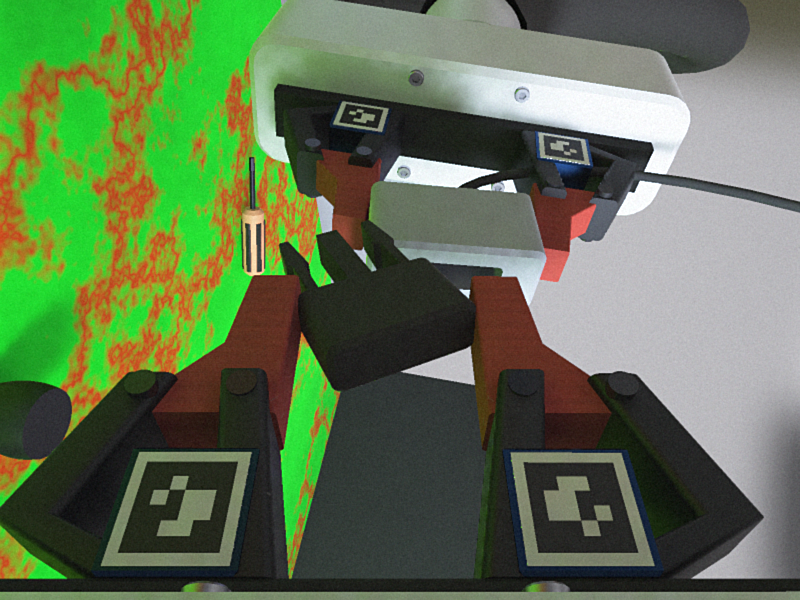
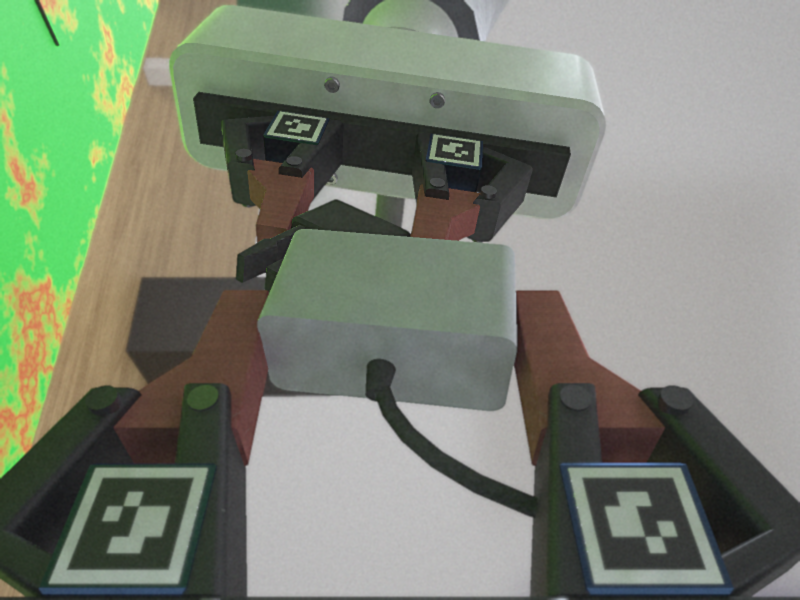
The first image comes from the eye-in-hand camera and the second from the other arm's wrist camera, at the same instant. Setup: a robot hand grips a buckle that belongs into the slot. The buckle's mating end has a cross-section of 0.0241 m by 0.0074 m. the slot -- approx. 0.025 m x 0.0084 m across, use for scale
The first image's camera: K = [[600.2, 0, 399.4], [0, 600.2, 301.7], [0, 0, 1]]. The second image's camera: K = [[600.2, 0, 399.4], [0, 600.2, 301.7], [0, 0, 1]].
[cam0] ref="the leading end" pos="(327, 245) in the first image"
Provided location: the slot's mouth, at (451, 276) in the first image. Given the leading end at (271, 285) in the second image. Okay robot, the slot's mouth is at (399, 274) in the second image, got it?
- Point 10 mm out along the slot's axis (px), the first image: (453, 305)
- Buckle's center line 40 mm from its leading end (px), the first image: (399, 338)
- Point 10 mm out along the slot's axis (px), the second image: (405, 244)
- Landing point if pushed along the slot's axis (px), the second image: (265, 301)
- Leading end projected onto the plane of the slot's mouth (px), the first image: (329, 231)
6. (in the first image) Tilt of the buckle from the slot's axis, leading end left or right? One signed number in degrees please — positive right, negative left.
-24
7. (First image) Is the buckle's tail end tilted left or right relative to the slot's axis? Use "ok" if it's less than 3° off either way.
Right
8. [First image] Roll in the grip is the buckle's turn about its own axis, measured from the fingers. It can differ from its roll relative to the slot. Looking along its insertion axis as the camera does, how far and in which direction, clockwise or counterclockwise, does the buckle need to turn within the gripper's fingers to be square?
It needs to turn 5° clockwise in the fingers.
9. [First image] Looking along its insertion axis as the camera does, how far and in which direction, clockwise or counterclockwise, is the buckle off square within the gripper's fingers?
It's 5° counterclockwise off square in the fingers.
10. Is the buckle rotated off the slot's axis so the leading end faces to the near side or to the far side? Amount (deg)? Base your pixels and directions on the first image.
Far side, 14°
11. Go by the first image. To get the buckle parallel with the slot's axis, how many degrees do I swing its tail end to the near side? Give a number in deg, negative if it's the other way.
-14
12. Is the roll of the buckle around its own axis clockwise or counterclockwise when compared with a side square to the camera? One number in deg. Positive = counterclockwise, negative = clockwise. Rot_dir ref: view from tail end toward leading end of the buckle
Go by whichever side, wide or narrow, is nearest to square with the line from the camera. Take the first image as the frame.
-25
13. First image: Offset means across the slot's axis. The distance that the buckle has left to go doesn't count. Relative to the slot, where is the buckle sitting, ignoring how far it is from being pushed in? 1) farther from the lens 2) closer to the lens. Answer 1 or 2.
2
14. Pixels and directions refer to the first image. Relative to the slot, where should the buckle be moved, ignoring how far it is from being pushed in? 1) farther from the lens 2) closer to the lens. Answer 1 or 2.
1
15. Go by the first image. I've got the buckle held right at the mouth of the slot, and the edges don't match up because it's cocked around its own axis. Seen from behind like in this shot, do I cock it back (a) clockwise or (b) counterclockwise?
a
